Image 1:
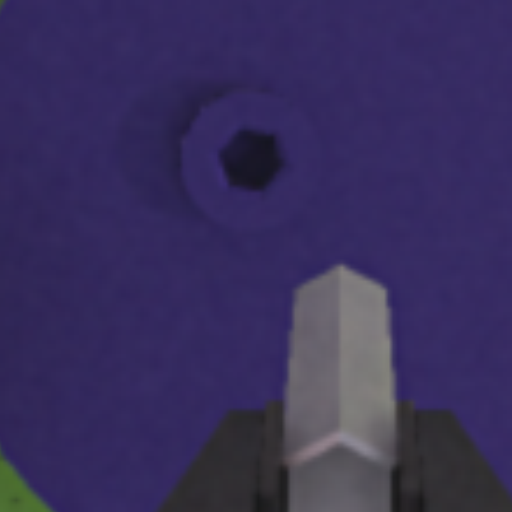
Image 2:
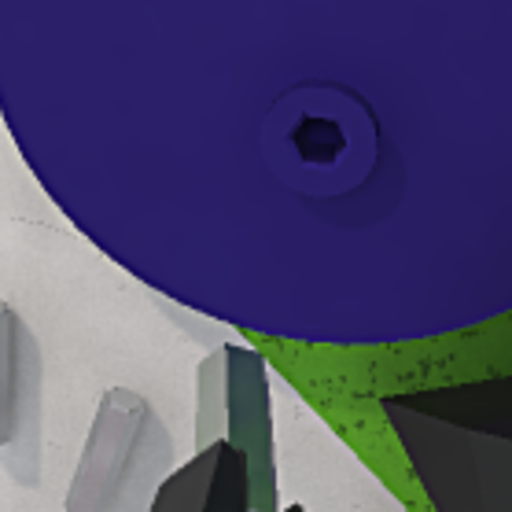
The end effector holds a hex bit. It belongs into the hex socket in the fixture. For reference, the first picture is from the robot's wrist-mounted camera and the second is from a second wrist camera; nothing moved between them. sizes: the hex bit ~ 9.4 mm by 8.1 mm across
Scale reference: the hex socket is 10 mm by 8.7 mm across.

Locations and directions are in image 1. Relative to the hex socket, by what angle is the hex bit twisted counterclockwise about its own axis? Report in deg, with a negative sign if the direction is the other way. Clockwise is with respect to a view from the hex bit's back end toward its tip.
-16.6
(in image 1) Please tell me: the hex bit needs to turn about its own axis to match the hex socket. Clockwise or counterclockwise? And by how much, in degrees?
Counterclockwise, 16.6°
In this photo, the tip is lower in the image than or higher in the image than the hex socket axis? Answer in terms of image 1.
Lower
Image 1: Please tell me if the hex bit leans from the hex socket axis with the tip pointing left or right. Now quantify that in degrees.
Right, 7.7°
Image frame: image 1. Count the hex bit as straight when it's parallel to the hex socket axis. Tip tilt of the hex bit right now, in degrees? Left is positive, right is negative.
-7.7°
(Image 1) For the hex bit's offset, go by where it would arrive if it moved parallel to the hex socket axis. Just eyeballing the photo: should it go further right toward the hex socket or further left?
It should go further left.
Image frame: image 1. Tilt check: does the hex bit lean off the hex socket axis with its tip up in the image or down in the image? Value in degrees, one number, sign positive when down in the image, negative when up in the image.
-8.7
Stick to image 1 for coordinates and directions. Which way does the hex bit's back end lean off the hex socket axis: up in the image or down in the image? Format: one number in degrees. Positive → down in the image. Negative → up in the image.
8.7
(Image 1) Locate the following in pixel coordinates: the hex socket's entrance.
(251, 161)
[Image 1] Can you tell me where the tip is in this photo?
(340, 311)
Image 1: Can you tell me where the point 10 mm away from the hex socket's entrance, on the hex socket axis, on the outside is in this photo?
(256, 170)
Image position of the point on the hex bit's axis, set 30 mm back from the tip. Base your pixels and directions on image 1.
(340, 464)
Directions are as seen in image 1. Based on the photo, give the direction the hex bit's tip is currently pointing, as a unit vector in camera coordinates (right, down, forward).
[0.00, -0.17, 0.98]
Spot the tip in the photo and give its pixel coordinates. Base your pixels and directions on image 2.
(232, 373)
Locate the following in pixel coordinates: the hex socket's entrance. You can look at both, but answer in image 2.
(318, 142)
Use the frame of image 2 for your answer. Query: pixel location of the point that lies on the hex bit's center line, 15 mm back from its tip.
(235, 440)
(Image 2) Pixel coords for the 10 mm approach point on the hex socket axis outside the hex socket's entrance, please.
(311, 162)
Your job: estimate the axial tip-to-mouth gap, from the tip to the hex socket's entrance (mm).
87.9 mm
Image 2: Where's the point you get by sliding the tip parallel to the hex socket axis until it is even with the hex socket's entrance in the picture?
(323, 128)
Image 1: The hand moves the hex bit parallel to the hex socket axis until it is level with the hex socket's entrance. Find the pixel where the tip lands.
(262, 177)
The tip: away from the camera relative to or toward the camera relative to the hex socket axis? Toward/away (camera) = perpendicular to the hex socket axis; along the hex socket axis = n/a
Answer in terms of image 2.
Toward
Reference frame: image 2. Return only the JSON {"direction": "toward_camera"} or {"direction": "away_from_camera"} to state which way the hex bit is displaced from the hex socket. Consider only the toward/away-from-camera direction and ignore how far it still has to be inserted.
{"direction": "toward_camera"}
